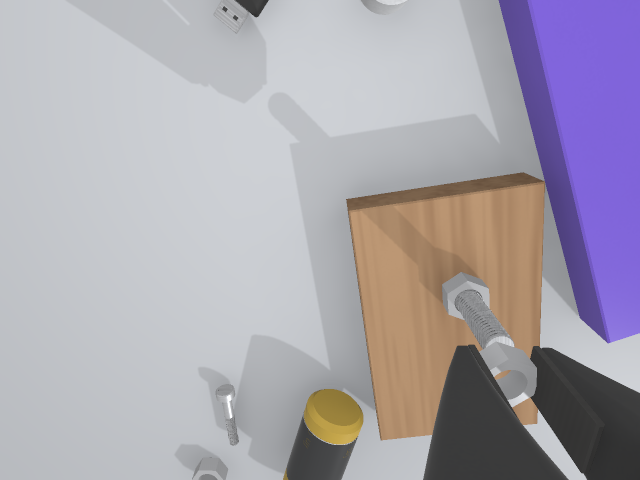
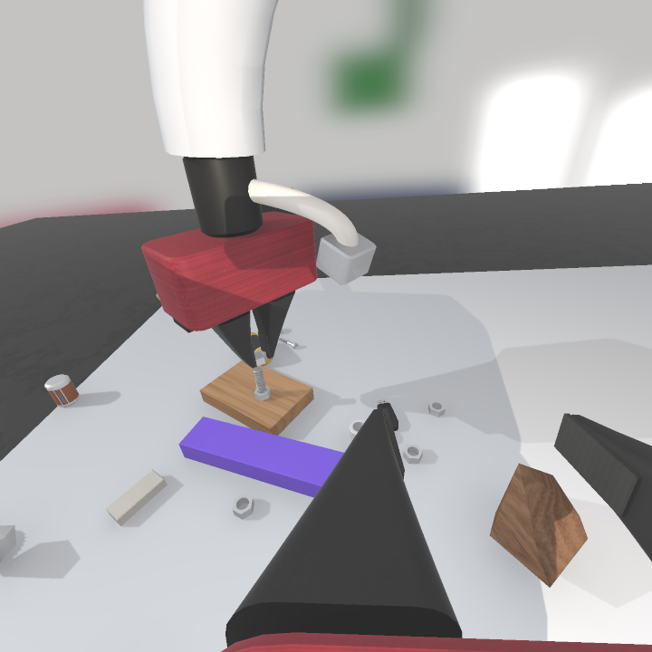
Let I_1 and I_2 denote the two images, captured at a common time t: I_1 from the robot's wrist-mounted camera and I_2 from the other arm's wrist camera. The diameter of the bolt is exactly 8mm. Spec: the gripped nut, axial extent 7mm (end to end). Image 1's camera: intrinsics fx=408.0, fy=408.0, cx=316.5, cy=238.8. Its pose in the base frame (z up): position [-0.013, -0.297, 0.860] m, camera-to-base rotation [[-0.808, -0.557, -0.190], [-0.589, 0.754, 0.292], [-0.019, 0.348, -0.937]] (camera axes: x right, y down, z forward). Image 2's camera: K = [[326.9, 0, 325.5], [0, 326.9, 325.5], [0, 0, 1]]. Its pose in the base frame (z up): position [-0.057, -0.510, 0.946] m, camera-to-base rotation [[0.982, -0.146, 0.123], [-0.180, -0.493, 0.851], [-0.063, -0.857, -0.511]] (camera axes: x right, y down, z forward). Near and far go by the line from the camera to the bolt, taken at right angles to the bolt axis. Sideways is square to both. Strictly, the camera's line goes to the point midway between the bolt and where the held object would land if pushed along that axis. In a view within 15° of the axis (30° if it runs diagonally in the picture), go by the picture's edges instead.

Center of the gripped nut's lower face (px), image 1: [495, 365]
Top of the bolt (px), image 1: [499, 348]
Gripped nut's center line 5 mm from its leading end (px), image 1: [504, 379]
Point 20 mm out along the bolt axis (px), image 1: [537, 404]
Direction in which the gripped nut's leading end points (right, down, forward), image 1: [-0.02, -0.37, 0.93]
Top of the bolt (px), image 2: [257, 369]
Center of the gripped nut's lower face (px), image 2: [259, 361]
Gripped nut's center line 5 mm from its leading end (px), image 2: [258, 356]
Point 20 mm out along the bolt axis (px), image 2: [253, 350]
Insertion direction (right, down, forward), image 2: [0.06, 0.86, 0.51]
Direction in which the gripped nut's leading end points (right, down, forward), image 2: [0.11, 0.85, 0.52]
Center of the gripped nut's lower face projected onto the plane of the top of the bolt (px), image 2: [260, 367]
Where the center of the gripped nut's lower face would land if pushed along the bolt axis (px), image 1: [485, 349]
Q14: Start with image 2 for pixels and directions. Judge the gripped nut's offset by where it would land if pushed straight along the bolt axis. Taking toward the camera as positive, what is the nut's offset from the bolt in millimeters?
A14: -2.1 mm
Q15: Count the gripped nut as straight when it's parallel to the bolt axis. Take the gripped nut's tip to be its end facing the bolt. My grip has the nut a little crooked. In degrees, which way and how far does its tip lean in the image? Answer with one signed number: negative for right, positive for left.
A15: -2.7°
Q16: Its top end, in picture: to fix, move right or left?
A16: right
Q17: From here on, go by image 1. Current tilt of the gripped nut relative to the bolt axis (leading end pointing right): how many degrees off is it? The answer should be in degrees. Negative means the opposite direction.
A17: -1.0
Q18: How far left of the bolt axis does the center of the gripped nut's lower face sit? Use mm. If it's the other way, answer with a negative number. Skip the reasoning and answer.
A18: +3.2
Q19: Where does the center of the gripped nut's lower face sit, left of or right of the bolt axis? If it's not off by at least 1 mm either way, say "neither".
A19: Left
